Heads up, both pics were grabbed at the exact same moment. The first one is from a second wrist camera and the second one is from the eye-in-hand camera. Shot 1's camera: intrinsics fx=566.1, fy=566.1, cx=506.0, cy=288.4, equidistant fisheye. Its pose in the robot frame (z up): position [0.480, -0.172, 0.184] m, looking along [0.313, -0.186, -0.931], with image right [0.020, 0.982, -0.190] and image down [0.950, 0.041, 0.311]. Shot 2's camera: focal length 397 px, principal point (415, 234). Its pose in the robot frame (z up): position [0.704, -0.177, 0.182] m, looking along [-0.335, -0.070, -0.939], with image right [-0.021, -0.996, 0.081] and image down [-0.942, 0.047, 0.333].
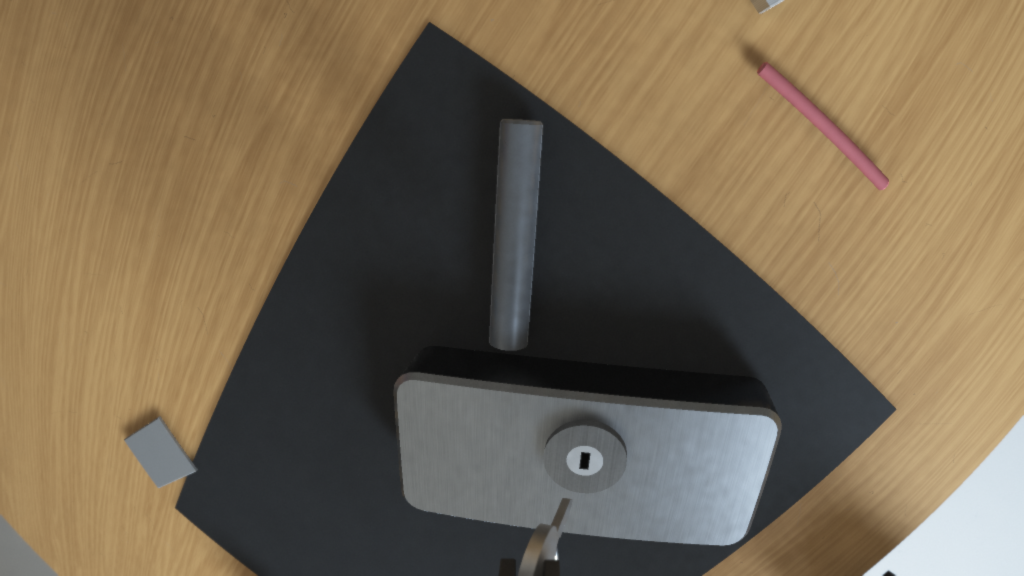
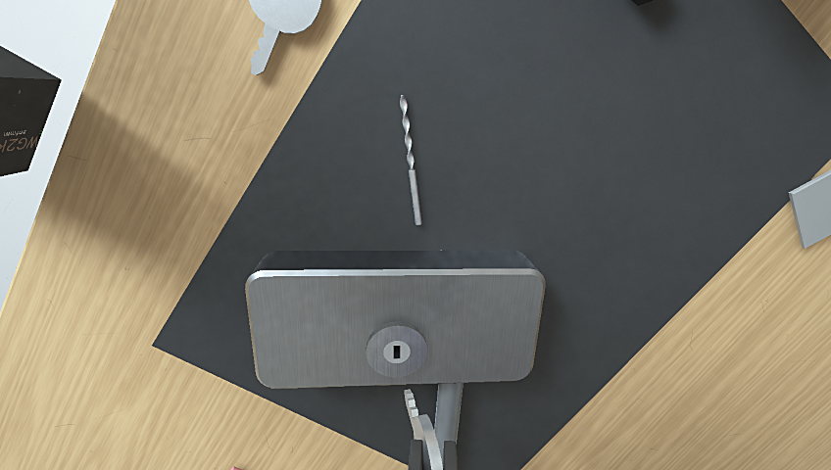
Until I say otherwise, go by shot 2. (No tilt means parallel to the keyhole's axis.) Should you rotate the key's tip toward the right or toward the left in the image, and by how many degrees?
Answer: Toward the right, 8°
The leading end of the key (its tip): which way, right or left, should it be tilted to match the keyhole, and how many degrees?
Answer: Right, 8°
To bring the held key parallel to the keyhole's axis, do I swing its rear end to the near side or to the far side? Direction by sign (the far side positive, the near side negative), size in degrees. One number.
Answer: -1
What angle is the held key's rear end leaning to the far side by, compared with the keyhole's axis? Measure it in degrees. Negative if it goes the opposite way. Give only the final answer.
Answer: 1
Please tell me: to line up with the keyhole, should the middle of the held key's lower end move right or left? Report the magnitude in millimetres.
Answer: left, 3 mm
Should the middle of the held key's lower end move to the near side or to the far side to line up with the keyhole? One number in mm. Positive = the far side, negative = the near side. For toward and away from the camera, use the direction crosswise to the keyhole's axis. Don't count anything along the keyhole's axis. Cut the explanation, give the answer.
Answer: -2
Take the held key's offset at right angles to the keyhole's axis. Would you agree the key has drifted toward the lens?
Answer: No
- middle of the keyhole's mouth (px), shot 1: (584, 460)
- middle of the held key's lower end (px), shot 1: (568, 500)
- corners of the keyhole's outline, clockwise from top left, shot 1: (581, 451), (590, 452), (588, 469), (579, 468)
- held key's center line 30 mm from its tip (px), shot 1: (539, 569)
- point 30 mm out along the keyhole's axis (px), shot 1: (577, 519)
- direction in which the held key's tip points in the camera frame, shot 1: [0.33, -0.29, 0.90]
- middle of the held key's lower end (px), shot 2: (407, 391)
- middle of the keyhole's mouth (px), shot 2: (396, 352)
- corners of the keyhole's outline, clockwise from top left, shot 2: (393, 345), (400, 345), (400, 358), (393, 358)
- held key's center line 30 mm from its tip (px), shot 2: (425, 453)
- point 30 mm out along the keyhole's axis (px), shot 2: (399, 399)
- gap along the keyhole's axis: 24 mm
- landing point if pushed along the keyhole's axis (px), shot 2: (404, 355)
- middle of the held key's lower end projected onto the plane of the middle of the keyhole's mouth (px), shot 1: (575, 455)
